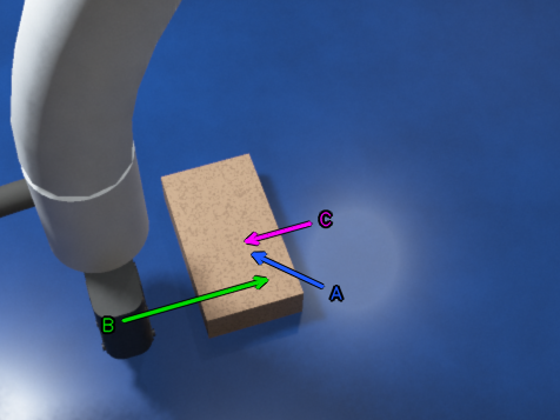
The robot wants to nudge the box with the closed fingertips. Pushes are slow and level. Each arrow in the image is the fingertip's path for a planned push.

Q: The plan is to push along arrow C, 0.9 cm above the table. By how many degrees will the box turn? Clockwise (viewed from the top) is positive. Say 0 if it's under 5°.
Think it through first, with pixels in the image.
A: The push goes from [309, 223] to [247, 241].
In the image, it goes mostly left.
The center of mass is at [229, 242].
The push's line passes through the center of mass.
Pushing left, through the center of mass, slides it with almost no turn.
Answer: 0
